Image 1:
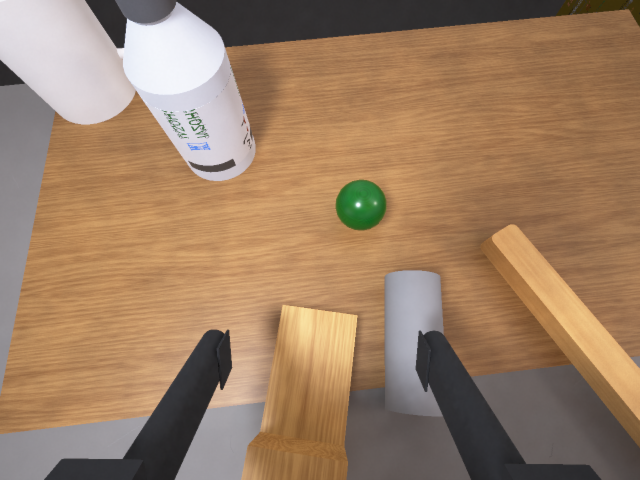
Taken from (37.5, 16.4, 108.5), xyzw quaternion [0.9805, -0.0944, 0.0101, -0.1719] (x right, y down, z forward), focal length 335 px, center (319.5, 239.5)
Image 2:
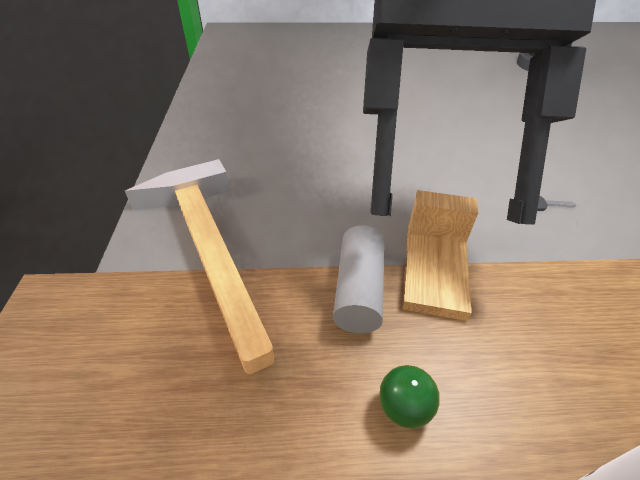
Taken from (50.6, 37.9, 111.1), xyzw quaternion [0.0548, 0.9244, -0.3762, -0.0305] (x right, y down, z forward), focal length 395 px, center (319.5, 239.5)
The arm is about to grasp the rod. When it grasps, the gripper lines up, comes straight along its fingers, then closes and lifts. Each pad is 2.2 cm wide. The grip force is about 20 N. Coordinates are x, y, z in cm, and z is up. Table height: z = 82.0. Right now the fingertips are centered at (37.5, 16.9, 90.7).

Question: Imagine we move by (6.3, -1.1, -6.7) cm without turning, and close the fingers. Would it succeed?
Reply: Yes.

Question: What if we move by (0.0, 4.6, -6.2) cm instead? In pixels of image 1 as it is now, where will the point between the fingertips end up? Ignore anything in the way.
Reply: (311, 286)

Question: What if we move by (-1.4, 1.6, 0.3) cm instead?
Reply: (289, 322)
